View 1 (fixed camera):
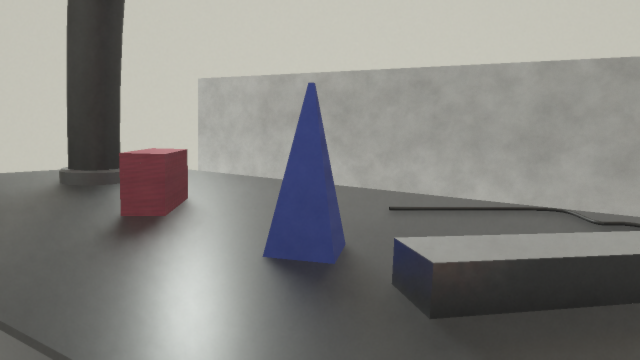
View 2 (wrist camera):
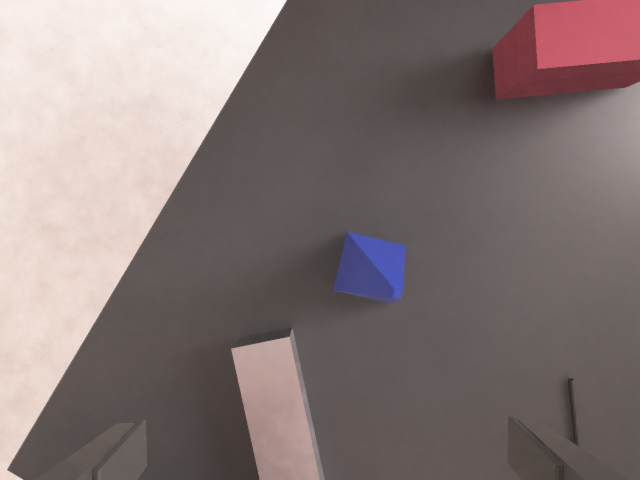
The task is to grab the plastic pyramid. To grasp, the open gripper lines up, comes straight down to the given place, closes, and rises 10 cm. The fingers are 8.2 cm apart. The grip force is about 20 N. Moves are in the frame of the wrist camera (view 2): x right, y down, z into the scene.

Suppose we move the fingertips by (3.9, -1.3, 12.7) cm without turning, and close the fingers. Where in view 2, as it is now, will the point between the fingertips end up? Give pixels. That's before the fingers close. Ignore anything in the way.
(391, 297)

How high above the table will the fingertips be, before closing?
9.5 cm

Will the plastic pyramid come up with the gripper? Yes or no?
Yes
